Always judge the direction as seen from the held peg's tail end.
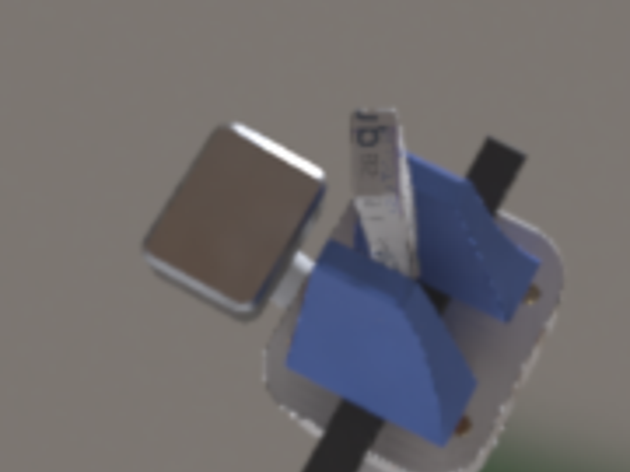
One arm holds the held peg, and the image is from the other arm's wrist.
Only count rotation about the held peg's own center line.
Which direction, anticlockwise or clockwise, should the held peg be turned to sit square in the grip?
Anticlockwise
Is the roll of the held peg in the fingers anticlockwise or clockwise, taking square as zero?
Clockwise
